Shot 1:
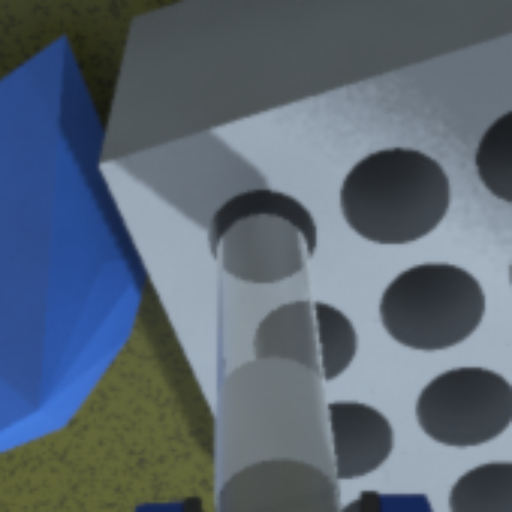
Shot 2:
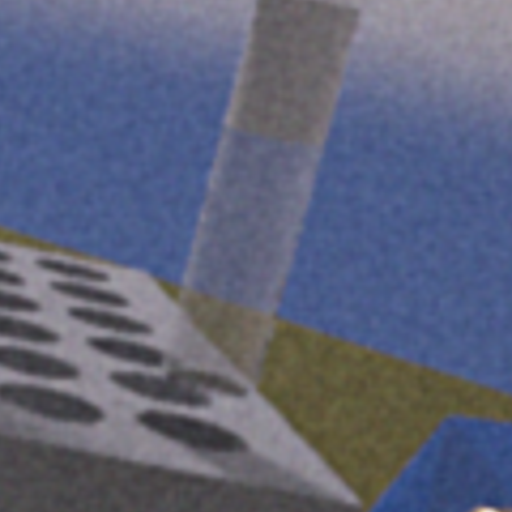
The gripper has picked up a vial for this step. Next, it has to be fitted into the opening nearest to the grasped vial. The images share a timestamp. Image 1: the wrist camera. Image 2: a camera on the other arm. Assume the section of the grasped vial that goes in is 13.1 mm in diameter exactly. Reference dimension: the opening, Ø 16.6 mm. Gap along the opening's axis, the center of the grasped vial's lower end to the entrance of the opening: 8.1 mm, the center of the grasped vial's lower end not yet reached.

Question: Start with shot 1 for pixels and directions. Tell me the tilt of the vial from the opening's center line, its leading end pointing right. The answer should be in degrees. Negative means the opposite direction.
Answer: -1

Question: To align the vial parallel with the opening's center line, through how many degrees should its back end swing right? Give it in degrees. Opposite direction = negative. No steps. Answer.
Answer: -1

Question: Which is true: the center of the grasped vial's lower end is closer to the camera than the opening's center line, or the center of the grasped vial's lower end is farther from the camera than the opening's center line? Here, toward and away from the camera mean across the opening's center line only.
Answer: Closer

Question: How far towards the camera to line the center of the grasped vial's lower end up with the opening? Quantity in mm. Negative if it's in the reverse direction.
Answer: -2.7
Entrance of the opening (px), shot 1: (262, 237)
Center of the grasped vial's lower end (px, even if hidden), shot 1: (262, 250)
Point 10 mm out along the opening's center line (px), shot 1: (263, 273)
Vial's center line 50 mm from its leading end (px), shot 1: (277, 485)
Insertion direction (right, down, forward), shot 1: [-0.01, -0.45, 0.89]
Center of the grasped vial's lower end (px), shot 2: (207, 382)
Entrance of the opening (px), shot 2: (192, 431)
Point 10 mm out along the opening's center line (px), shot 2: (211, 365)
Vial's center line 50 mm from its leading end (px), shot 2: (302, 28)
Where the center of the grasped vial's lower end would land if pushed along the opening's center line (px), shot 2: (191, 435)
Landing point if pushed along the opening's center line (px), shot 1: (261, 222)
